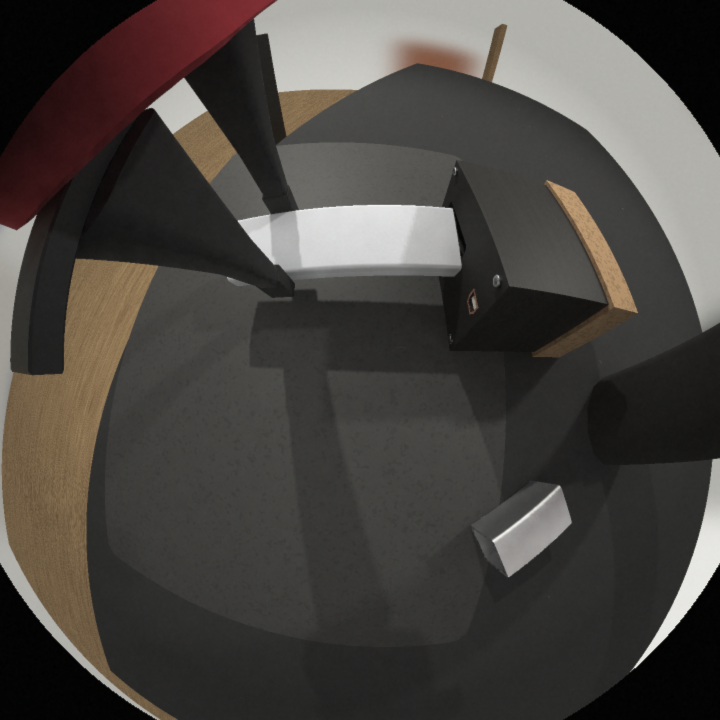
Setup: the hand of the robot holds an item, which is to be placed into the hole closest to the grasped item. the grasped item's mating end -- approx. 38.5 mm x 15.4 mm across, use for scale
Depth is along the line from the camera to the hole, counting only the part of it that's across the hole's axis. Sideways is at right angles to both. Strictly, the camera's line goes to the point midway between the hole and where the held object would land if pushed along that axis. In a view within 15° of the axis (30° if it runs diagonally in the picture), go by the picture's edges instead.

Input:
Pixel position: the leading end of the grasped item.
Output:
(453, 242)

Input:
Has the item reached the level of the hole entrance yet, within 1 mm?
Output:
Yes

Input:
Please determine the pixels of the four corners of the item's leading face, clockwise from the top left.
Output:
(452, 206), (462, 268), (453, 277), (445, 219)

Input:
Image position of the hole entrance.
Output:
(454, 231)

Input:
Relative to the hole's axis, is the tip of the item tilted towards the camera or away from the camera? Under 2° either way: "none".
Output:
none

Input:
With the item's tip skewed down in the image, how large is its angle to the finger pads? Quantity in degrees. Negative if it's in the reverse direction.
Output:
-1

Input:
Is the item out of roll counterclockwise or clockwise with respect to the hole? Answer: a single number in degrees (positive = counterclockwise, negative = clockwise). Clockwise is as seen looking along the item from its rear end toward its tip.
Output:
-17

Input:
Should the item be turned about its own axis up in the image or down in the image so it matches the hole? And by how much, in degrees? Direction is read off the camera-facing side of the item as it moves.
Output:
Up, 17°

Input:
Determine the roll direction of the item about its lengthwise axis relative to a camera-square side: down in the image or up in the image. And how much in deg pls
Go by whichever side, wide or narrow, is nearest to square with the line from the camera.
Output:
Up, 27°

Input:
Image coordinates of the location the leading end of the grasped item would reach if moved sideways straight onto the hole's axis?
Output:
(452, 231)

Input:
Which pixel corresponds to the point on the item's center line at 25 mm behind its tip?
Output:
(410, 239)

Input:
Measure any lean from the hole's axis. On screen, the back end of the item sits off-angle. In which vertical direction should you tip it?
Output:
Up

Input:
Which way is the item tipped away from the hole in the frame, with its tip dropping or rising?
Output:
rising

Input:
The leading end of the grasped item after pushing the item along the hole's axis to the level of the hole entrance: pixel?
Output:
(455, 242)

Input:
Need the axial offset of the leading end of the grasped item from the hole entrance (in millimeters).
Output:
0.9 mm

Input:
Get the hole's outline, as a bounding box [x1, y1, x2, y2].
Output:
[444, 200, 466, 267]

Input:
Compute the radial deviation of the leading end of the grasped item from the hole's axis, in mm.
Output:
6.3 mm
